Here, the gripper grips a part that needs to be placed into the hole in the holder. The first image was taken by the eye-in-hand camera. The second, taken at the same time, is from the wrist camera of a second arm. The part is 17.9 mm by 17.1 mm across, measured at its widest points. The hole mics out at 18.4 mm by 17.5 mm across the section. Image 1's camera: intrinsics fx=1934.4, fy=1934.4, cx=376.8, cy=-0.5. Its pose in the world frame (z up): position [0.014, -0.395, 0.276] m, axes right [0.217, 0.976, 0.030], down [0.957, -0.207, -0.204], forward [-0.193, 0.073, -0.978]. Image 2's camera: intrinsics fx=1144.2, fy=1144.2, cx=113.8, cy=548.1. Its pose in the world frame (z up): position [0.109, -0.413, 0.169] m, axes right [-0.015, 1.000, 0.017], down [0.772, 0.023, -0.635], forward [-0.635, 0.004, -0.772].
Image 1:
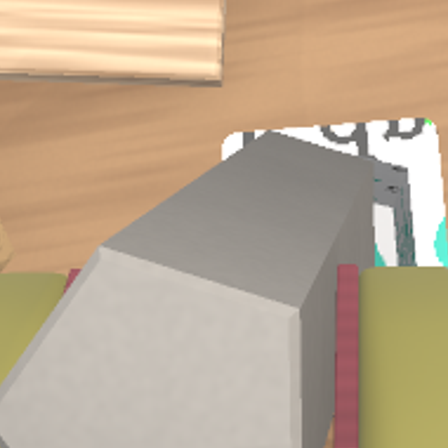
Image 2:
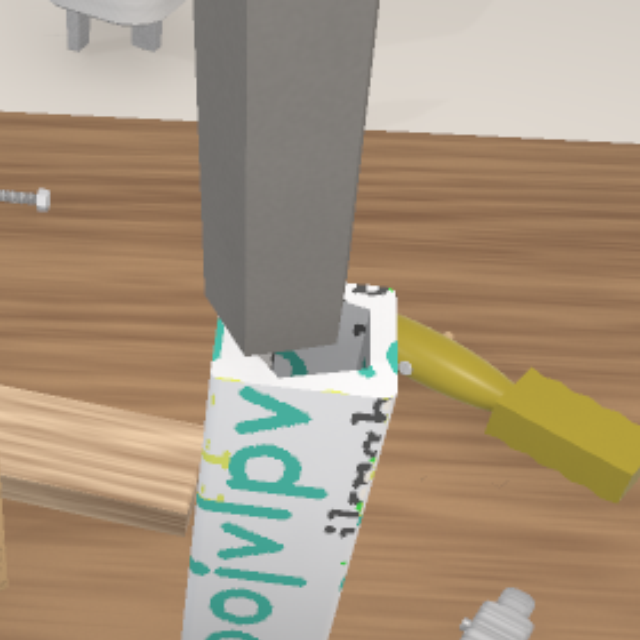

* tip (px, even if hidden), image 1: (299, 216)
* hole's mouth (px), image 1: (337, 228)
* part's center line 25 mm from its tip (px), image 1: (277, 247)
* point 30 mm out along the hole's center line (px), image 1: (340, 198)
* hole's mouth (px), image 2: (306, 331)
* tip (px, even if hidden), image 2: (279, 305)
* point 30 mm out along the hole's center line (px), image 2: (349, 107)
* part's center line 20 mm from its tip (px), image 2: (285, 182)
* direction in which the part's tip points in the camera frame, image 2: [0.10, 0.48, 0.87]
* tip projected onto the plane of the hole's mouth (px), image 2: (277, 321)
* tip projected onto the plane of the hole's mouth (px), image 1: (299, 218)
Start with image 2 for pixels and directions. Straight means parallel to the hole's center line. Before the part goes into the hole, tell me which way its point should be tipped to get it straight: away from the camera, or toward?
Toward
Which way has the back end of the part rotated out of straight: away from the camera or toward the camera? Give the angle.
Toward the camera, 12°
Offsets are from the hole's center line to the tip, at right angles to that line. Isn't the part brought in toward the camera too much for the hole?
No
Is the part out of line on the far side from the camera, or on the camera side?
On the far side from the camera, 1 mm.
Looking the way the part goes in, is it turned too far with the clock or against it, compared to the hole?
With it
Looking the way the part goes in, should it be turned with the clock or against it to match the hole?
Against it
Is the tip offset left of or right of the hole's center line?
left
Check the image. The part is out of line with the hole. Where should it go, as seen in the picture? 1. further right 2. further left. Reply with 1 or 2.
1
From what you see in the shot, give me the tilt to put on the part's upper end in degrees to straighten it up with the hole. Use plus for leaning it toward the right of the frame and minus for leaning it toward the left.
4°
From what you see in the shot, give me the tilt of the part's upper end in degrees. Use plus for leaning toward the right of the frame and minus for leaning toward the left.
-4°
